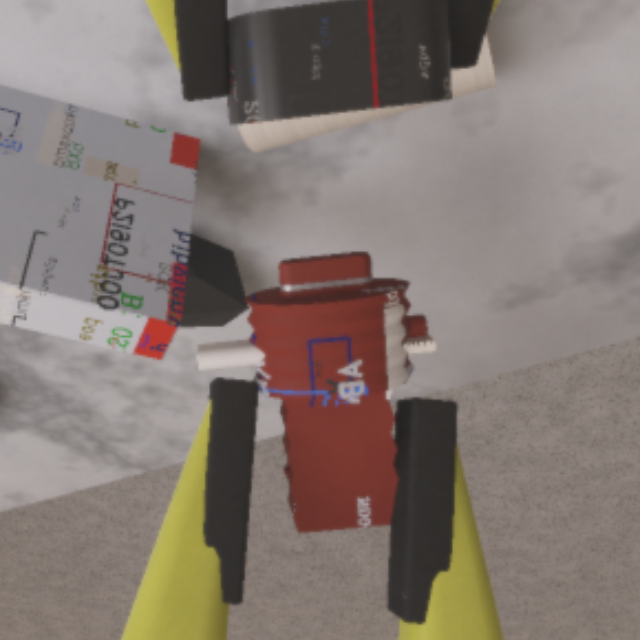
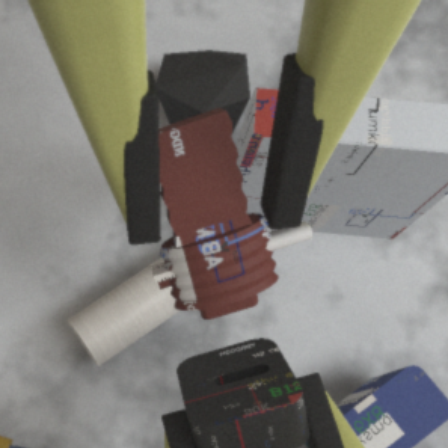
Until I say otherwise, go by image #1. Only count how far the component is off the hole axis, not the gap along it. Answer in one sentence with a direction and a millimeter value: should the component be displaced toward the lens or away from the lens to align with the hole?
It should be displaced 3.8 mm away from the lens.
